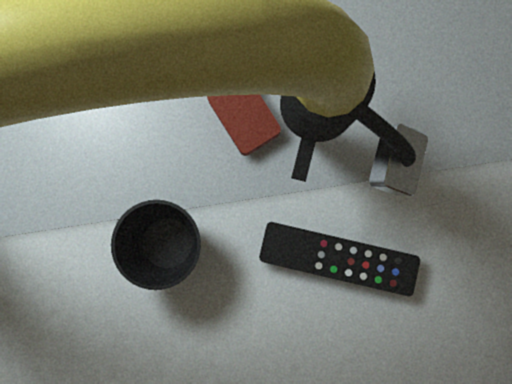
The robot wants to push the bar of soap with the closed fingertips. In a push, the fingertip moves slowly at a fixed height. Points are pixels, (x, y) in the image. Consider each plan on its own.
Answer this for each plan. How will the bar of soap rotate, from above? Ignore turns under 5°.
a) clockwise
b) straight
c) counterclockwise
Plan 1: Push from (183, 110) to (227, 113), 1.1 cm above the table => a
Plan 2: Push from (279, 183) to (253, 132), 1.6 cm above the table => b
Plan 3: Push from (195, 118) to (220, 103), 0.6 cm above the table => a
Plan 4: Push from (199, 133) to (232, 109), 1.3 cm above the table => a
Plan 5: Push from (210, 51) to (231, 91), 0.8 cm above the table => b
